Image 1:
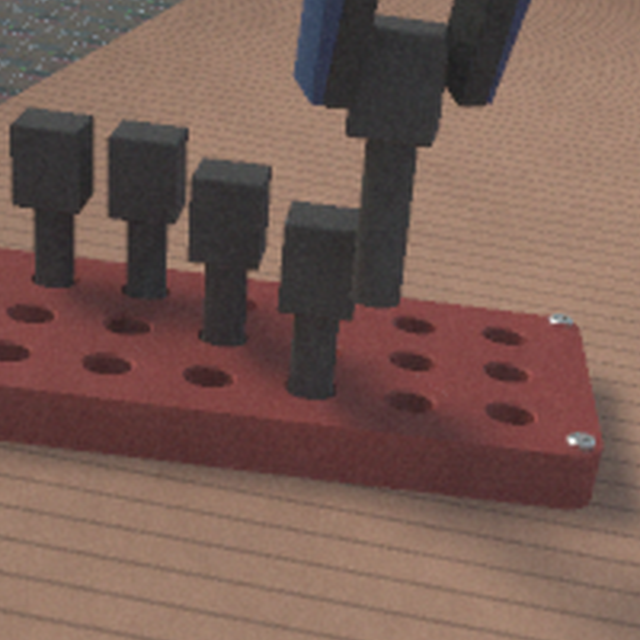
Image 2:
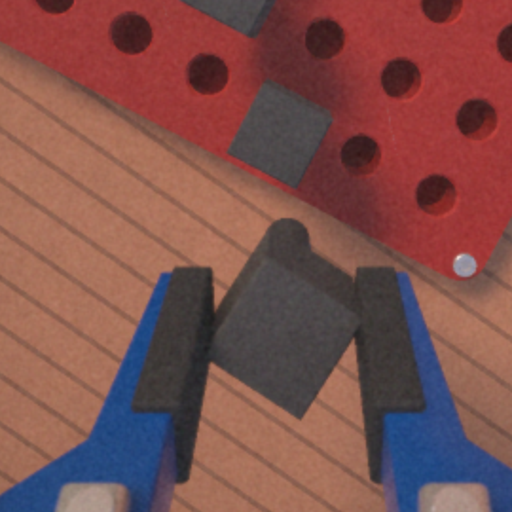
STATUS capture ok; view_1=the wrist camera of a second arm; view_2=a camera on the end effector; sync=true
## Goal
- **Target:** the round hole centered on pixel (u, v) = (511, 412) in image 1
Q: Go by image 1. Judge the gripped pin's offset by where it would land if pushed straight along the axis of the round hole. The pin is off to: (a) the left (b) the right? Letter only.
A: a
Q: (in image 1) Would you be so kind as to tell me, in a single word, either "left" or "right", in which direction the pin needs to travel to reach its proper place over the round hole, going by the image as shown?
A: right
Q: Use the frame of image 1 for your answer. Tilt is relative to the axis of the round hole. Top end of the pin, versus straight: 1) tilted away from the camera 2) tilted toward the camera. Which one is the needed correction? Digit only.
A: 2
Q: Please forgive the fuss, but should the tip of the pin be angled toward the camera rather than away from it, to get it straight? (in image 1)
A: No
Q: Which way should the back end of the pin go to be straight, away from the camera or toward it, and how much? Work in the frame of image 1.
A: Toward the camera, 3 degrees.
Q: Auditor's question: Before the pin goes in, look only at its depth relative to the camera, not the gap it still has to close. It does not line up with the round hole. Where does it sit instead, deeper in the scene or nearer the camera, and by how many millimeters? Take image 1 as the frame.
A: Nearer the camera, 24 mm
